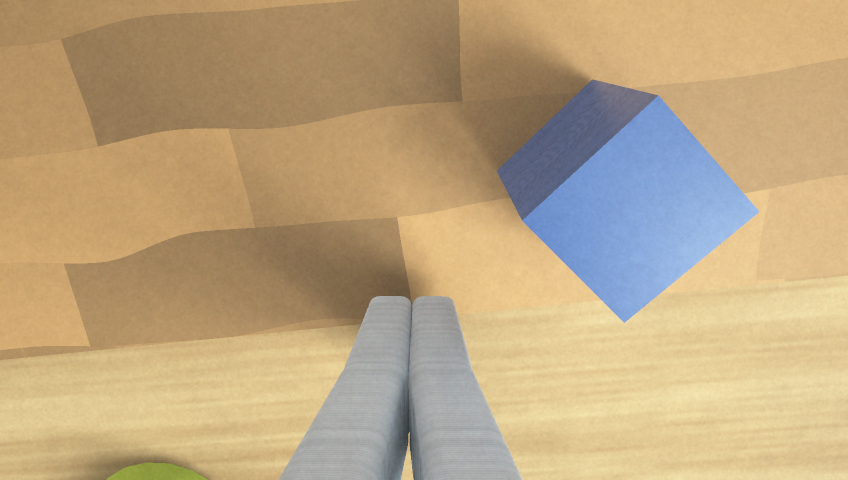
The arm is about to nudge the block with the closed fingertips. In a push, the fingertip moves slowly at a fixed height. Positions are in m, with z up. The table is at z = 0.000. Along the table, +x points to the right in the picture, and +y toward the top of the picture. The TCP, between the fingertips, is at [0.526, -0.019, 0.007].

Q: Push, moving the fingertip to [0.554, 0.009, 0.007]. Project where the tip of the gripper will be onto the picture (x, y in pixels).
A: [551, 208]

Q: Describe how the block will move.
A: It slides along with almost no turn.

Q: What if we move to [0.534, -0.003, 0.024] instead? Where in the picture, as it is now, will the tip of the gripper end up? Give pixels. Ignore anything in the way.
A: [450, 305]
